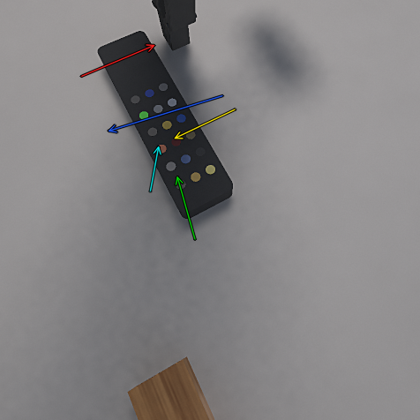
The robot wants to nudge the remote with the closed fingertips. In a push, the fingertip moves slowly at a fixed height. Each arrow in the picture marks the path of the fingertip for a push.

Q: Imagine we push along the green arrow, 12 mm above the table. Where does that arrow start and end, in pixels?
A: From (195, 239) to (177, 177)

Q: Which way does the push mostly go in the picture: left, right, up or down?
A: up

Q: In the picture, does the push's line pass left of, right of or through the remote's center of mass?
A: Through it

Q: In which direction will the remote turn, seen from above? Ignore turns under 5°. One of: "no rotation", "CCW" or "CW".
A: no rotation
